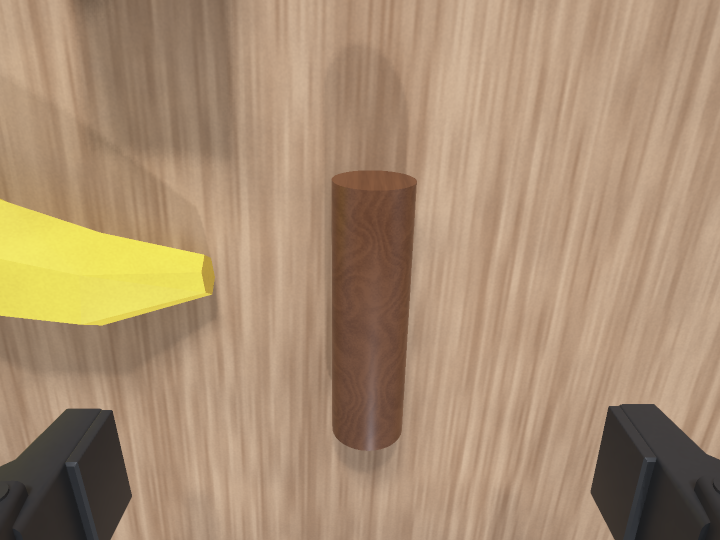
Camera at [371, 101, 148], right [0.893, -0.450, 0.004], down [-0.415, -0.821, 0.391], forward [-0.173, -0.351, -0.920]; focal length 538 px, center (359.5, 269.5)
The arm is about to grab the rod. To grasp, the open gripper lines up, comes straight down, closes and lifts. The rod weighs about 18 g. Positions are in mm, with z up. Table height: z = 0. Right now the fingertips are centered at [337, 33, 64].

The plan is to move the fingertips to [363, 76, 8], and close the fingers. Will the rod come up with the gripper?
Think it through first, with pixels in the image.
Open fingertips: [190, 149] and [557, 147]
Their height above the table: 8 mm
Way in: clear.
The fingers overlap it by 14 mm from their tips.
Width at the pads: 21 mm
Once gripped, the pads press on it head-on.
Weight: about 18 g
Center of mass: [370, 315], 39 mm horizontally from the middle of where it's gripped
The pads can hold that.
Answer: Yes

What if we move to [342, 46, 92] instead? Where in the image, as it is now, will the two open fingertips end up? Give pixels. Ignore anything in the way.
[18, 516] and [689, 511]

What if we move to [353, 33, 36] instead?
[222, 350] and [613, 346]

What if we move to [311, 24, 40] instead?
[99, 449] and [472, 446]

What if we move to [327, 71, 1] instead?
[101, 218] and [433, 215]

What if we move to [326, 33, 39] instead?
[125, 400] and [512, 397]
